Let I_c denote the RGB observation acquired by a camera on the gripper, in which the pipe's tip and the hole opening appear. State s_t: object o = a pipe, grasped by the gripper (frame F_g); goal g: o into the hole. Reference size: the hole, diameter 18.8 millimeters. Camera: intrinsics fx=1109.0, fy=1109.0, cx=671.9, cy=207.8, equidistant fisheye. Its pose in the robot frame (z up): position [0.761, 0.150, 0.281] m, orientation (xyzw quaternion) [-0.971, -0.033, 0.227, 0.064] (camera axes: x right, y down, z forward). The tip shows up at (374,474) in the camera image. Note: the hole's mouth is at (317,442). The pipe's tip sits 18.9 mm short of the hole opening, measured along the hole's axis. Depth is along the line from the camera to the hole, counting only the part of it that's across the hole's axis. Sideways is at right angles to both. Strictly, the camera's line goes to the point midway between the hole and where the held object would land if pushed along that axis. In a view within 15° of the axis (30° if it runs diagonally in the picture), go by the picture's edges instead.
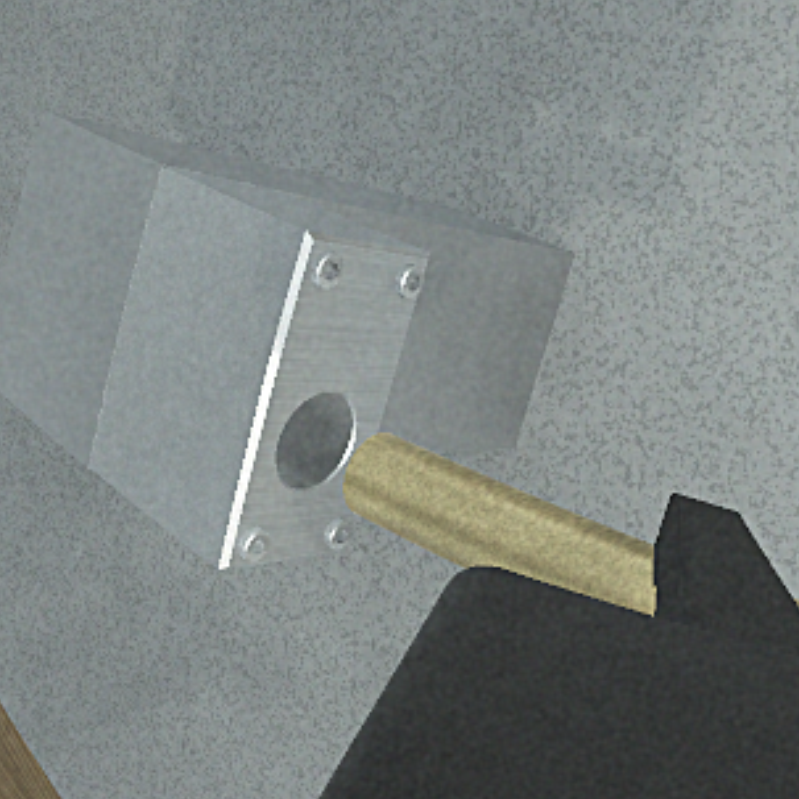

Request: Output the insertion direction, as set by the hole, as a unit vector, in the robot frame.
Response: [-0.97, 0.24, 0.00]
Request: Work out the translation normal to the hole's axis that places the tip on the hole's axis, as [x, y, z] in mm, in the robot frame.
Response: [-0.6, -2.5, -5.7]
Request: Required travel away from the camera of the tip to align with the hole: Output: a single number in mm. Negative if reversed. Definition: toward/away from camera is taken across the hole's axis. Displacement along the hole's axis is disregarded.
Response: 6
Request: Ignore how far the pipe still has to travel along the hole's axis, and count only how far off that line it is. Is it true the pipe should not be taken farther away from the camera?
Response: No
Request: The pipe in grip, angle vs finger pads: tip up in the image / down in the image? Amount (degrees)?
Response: 3° down
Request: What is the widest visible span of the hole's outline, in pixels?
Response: 104
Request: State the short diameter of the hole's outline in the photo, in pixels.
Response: 67
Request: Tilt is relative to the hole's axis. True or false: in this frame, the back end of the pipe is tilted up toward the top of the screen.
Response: True
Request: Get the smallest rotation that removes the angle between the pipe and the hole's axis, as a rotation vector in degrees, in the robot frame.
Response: [0, 0, -3]
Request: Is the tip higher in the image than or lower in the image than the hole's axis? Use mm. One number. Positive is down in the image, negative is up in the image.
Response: 0
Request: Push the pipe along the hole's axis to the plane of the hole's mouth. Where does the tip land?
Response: (298,429)
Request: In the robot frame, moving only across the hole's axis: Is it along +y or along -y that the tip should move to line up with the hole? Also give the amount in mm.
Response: 3 mm -y
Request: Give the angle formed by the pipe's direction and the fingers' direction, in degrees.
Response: 63
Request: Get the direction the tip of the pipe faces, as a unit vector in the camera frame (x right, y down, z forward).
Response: [-0.86, -0.21, 0.46]
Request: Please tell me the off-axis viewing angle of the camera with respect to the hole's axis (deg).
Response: 51
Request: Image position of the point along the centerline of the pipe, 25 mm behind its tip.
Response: (493,530)
